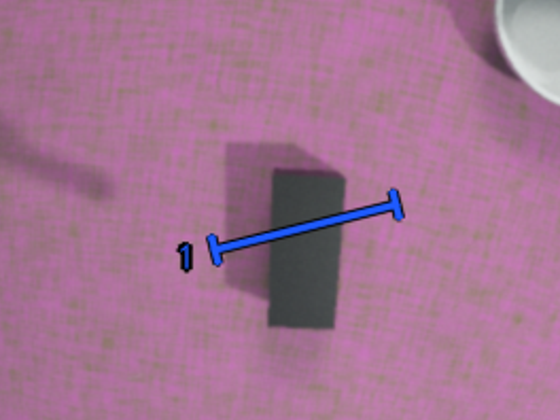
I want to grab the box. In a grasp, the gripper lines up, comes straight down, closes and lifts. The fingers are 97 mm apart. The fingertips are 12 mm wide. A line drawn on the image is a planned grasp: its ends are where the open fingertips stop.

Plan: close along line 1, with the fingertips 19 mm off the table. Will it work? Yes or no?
Yes
